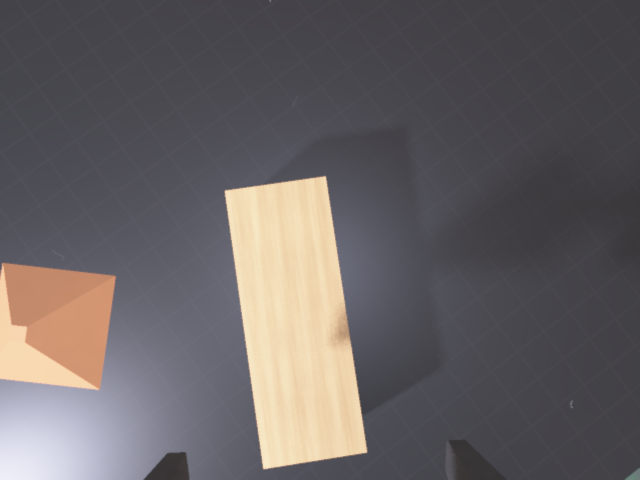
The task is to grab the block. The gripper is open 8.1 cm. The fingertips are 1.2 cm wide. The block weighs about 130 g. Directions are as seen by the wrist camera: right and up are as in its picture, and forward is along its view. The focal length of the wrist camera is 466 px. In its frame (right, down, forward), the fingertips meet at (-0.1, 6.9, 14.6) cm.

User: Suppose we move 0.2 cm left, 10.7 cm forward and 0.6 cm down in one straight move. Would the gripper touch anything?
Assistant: Yes

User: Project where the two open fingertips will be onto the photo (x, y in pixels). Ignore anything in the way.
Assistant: (240, 380) and (389, 374)

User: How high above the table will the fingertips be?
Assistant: -1.3 cm

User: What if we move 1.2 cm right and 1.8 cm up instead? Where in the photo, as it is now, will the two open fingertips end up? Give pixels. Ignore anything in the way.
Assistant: (226, 406) and (483, 395)

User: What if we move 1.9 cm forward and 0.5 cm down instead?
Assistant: (203, 452) and (431, 442)

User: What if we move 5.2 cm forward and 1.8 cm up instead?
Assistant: (222, 364) and (413, 356)
